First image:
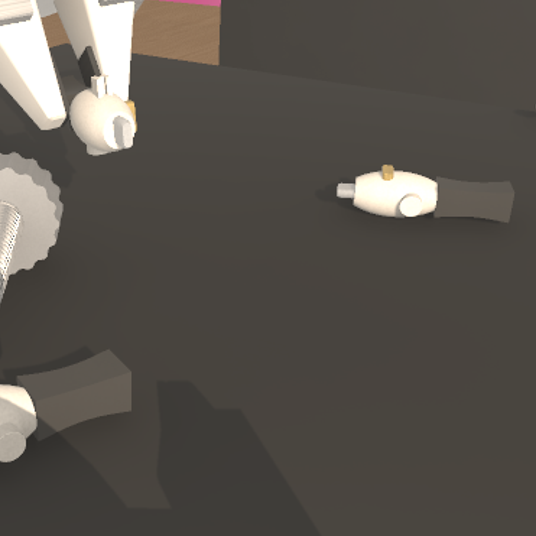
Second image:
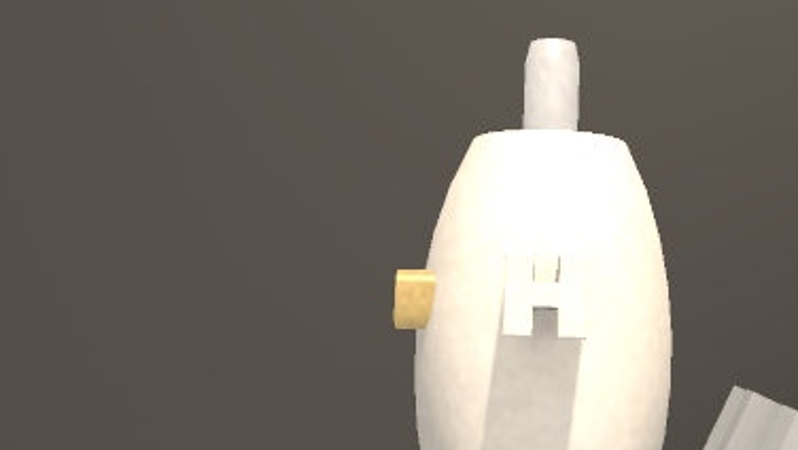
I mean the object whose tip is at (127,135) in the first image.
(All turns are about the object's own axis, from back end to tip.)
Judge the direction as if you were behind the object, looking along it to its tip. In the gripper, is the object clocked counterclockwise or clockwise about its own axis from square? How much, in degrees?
0°
